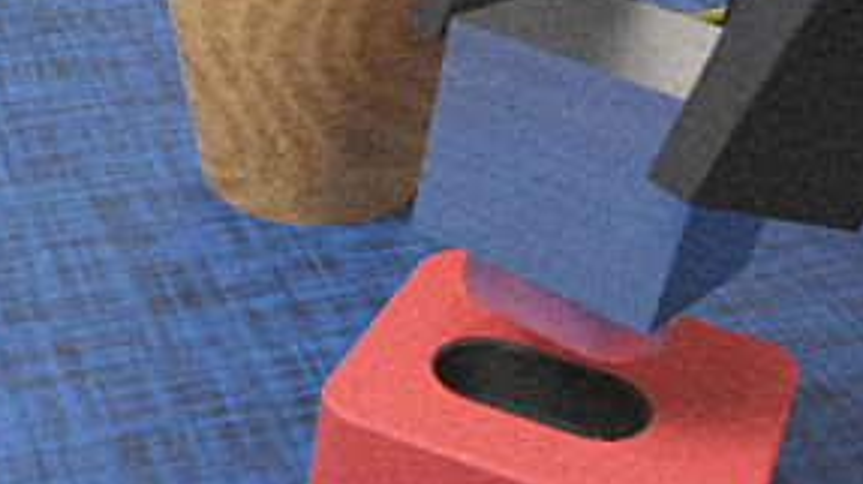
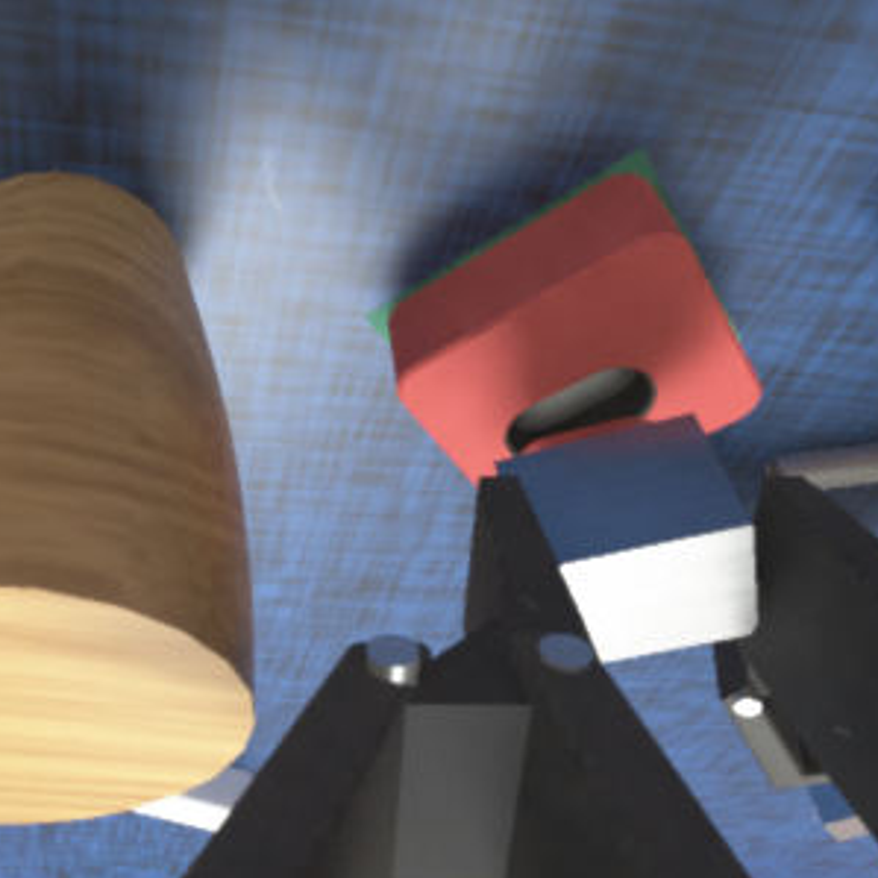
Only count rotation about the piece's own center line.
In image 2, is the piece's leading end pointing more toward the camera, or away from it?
away
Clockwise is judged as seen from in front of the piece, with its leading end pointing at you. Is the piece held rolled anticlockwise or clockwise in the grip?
clockwise
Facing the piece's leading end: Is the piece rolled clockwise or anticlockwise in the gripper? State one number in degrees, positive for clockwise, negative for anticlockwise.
20.4
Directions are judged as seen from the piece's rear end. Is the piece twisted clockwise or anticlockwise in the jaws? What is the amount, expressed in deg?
anticlockwise, 20.4 deg
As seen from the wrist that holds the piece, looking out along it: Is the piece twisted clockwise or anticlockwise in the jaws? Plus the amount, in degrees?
anticlockwise, 20.4 deg
